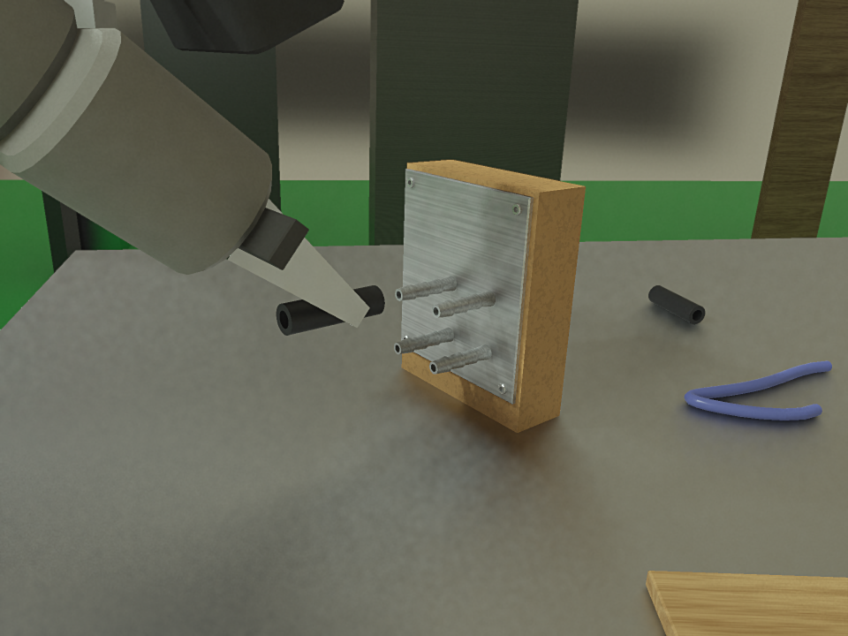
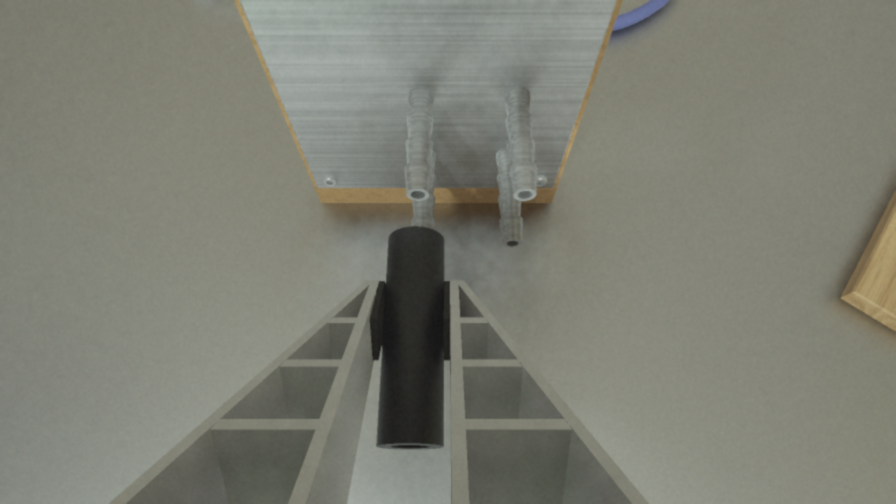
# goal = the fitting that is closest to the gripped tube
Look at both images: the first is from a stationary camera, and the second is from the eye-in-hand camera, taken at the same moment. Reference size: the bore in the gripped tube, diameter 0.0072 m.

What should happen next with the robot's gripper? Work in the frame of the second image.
It's lined up and straight, so push it straight on.
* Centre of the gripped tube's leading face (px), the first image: (376, 299)
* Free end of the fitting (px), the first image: (398, 294)
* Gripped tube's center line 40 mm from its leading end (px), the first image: (291, 318)
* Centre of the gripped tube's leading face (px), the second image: (416, 239)
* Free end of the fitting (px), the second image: (417, 194)
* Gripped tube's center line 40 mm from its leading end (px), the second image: (410, 429)
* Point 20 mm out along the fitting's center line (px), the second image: (415, 274)
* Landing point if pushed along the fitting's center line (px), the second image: (417, 194)
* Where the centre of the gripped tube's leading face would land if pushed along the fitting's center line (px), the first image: (398, 294)

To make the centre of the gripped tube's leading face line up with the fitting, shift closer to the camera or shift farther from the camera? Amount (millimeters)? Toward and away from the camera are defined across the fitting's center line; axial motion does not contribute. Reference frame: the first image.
0 mm
